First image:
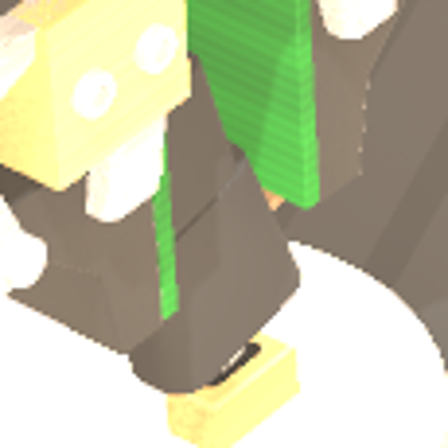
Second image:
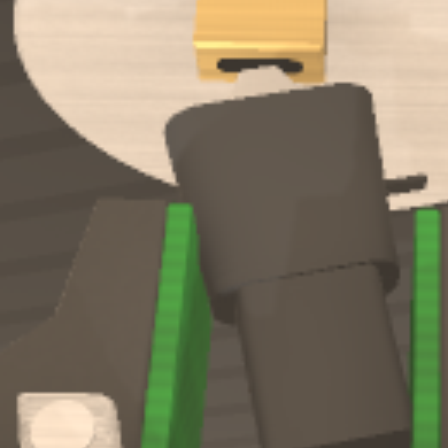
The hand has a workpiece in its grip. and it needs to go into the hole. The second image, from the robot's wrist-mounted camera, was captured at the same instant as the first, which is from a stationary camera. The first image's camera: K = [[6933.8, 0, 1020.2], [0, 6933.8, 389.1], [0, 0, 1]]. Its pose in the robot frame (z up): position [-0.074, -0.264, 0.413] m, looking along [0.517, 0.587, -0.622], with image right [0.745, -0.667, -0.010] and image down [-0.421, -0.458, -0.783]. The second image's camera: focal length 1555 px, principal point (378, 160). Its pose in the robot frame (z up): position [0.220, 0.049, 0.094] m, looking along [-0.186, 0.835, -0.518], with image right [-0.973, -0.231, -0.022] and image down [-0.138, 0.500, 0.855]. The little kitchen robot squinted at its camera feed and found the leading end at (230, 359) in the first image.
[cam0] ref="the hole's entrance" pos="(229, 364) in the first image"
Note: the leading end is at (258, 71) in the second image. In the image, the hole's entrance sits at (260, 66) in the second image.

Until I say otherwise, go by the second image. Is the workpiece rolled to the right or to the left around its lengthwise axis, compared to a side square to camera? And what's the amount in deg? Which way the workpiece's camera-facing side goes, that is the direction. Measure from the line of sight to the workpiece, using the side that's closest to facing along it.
5.7° right
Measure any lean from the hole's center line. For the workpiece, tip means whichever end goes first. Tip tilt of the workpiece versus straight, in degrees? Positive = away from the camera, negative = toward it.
+1.8°
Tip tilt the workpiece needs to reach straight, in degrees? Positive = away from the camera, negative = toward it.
-1.8°
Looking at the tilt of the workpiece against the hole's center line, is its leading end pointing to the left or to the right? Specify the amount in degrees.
13.4° left
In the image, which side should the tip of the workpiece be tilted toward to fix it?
Right
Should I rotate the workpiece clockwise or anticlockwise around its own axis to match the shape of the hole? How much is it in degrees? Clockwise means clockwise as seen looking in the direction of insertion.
2.0° anticlockwise
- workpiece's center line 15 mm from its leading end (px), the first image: (193, 254)
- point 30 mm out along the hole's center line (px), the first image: (202, 103)
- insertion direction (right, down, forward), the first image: [0.01, 0.78, 0.62]
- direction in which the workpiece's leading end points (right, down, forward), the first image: [0.14, 0.64, 0.76]
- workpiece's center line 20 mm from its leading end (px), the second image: (299, 263)
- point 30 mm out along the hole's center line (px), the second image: (237, 373)
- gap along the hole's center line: 0.6 mm
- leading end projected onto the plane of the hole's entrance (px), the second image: (258, 66)
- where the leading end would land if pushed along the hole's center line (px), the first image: (230, 364)
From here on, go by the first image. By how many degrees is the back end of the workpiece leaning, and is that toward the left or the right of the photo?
9.1°, toward the left.
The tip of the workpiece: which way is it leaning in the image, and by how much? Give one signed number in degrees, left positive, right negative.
-9.1°
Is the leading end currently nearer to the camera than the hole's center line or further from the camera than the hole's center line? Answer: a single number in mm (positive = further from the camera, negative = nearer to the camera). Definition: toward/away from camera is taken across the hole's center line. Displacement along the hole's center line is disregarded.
0.1
